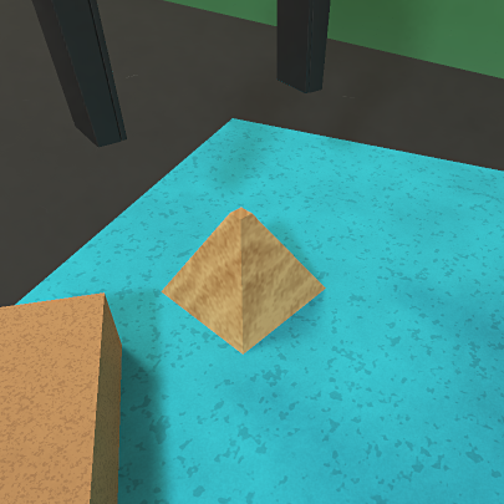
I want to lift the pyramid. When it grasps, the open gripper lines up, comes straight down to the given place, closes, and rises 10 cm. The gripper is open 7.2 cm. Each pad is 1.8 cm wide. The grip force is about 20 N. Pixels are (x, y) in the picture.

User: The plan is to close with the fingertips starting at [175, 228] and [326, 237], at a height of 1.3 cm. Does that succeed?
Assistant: No
